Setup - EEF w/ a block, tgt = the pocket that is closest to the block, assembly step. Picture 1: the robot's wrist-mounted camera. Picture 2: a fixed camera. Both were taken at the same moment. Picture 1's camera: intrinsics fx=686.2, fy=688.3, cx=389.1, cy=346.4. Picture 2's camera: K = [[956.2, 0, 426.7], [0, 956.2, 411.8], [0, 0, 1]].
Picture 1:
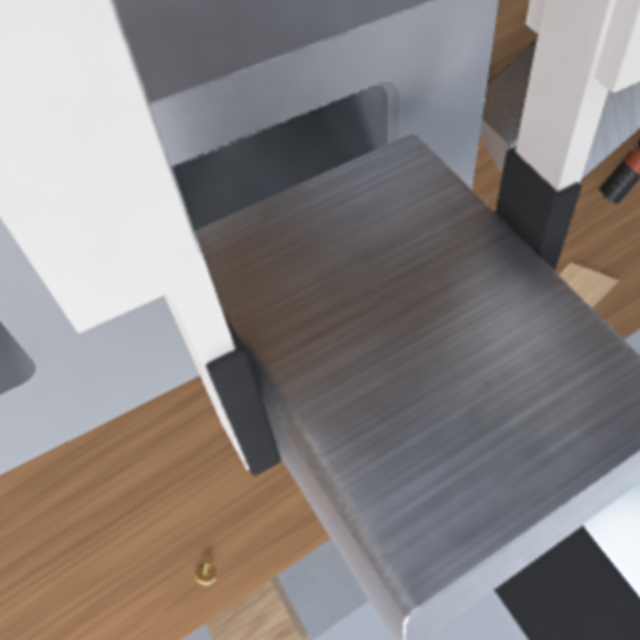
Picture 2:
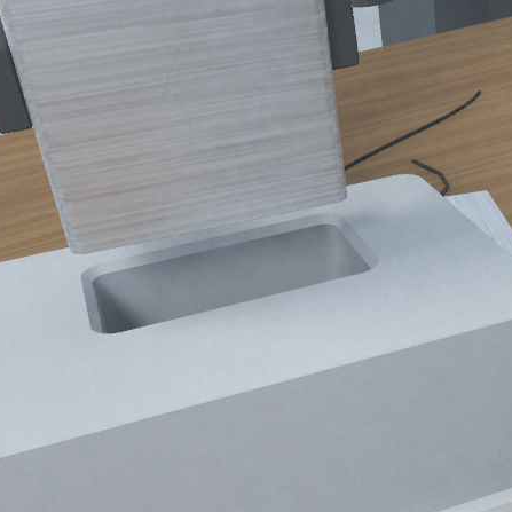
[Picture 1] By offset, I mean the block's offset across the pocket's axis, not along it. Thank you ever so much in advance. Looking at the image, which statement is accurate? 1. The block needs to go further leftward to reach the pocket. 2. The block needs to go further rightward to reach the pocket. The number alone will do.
2
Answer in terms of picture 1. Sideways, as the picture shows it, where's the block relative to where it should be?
Too far left
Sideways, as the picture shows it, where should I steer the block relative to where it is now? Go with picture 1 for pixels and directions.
Further right
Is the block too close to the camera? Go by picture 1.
Yes.
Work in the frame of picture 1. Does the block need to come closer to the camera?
No.
